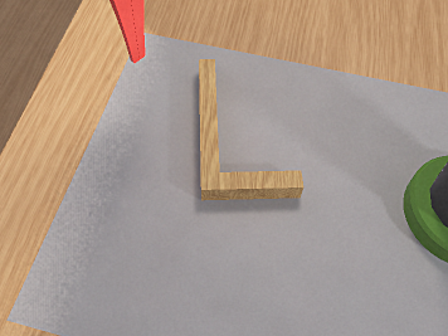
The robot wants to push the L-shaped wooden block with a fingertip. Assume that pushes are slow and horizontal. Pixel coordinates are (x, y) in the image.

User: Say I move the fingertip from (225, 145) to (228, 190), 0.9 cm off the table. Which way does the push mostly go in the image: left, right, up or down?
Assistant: down

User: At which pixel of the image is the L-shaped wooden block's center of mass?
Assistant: (224, 143)

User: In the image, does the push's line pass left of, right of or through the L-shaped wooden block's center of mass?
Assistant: Through it

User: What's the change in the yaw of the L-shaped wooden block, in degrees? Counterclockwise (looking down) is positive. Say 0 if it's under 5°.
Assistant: 0
